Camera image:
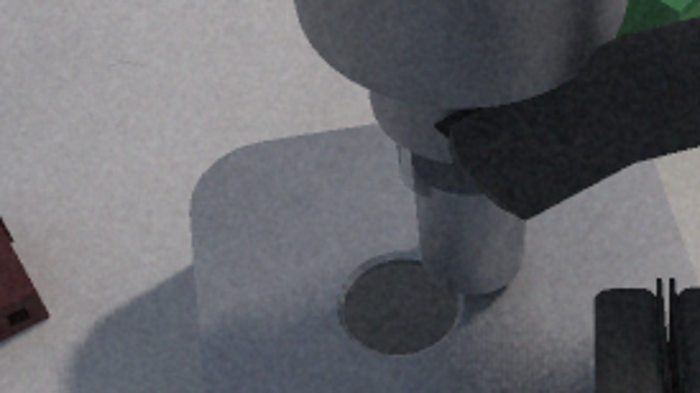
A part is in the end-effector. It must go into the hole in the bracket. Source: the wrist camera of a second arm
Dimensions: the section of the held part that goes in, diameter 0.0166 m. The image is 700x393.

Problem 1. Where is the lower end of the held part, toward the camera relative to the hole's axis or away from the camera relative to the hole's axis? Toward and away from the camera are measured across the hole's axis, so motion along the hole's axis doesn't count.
away
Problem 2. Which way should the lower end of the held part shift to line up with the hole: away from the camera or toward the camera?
toward
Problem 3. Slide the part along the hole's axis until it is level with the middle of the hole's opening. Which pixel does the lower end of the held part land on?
(473,259)
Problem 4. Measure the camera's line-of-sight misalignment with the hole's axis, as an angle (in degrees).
33.6°
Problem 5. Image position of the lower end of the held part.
(473,254)
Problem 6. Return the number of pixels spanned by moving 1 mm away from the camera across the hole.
5.4
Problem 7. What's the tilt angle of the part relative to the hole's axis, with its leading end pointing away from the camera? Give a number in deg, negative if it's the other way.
0.0
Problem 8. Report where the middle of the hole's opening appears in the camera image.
(400,302)
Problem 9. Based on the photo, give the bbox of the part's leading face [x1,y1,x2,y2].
[423, 214, 522, 295]
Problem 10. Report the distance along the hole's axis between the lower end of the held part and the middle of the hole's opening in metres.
0.0015 m
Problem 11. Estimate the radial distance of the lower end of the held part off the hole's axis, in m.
0.0138 m
